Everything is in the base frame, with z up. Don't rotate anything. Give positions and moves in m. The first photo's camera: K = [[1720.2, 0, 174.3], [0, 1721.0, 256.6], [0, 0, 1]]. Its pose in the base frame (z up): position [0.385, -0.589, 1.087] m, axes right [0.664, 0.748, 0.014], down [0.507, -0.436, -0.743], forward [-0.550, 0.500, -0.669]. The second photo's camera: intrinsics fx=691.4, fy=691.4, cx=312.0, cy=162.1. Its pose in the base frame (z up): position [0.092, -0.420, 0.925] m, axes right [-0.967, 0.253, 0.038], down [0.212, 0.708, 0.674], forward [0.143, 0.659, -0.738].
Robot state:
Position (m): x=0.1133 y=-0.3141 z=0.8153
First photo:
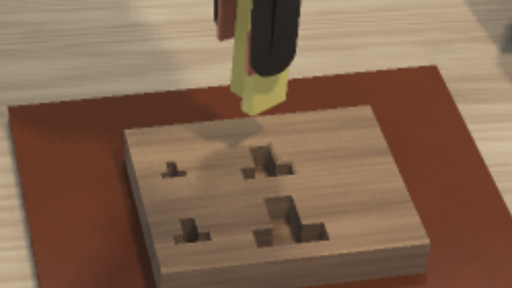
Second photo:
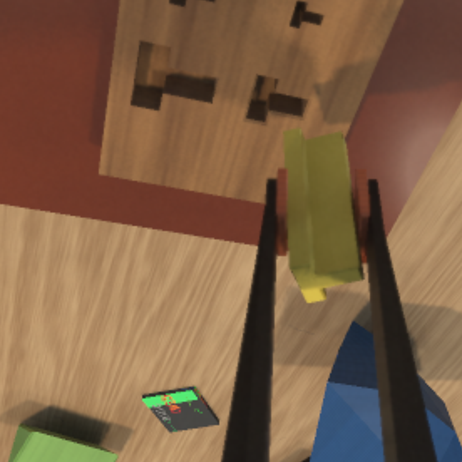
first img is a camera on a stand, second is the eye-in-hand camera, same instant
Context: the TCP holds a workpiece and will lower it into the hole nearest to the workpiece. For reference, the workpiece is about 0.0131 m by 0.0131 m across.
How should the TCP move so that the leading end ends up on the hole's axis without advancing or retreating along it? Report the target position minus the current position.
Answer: x=0.0088 y=-0.0026 z=0.0000
